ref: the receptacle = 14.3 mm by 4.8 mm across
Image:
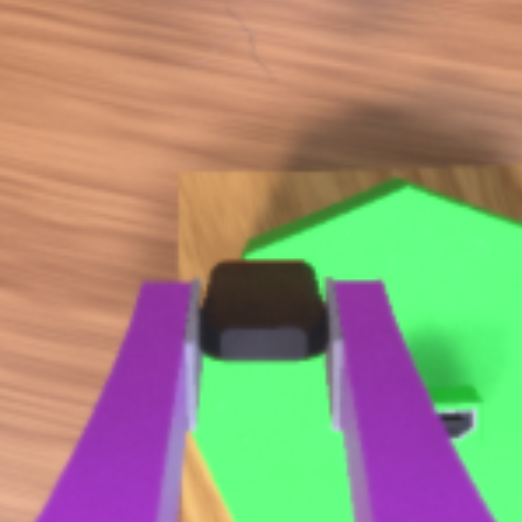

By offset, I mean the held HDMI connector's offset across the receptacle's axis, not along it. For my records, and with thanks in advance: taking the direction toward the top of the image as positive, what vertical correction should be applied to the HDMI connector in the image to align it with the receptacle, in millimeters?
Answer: -31 mm
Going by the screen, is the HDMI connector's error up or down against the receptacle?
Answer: The error is up on the screen.
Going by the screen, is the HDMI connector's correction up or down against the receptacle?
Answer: The correction is down on the screen.
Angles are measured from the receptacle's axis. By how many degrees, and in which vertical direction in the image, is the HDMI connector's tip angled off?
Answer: 1.7° up
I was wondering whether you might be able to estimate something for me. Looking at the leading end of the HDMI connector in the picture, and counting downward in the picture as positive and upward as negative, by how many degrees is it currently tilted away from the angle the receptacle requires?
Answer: -1.7°
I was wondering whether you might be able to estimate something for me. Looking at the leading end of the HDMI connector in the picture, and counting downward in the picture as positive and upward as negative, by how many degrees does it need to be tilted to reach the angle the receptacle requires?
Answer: +1.7°
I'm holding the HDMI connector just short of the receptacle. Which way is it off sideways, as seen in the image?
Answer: Left.
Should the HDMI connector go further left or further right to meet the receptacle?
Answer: right
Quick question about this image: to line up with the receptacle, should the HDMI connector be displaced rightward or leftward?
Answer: It should be displaced rightward.
